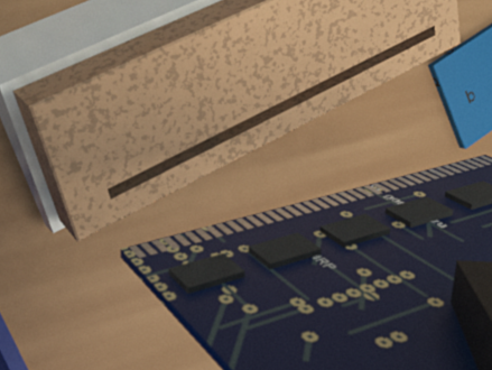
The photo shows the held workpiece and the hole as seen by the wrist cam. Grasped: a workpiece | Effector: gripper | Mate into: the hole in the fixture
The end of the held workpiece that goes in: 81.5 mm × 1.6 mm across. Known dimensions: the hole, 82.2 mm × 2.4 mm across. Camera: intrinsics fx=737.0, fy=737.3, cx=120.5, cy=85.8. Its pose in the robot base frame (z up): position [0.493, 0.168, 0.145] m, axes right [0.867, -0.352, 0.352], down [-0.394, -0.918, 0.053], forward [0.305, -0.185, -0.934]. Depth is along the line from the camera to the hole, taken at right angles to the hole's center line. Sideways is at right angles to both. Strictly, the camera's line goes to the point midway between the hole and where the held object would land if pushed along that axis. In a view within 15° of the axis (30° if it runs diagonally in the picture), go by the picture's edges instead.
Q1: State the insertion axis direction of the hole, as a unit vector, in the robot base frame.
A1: [0.00, 0.23, -0.97]
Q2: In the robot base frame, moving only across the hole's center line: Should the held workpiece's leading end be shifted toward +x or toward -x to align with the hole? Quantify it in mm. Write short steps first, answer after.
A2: Move toward the bottom of the picture ≈ -12.3 mm, along [-0.74, -0.65, -0.16]
Move further from the camera ≈ -0.4 mm, along [0.67, -0.72, -0.17]
x: -12.3 × -0.74 + -0.4 × 0.67 = 8.8 mm
Answer: +x, 8.8 mm
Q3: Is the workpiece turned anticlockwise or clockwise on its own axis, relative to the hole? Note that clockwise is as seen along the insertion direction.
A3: clockwise
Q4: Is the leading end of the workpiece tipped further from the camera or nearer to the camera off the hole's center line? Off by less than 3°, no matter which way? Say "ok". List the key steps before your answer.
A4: If it were straight, the workpiece would be seen about 48° from end-on
It's seen about 48° from end-on
Its rear end leans 48 - 48 = 0°
Answer: ok
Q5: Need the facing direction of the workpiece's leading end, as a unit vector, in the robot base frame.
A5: [0.00, 0.24, -0.97]
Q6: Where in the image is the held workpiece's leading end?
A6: [324, 199]
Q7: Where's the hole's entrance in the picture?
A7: [285, 105]
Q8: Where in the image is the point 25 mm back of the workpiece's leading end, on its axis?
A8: [435, 266]
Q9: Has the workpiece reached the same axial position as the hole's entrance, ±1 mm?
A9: no
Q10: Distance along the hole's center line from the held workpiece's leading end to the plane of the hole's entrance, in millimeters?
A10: 20.4 mm
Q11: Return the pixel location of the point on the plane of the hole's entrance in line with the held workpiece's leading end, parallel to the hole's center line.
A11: [257, 159]
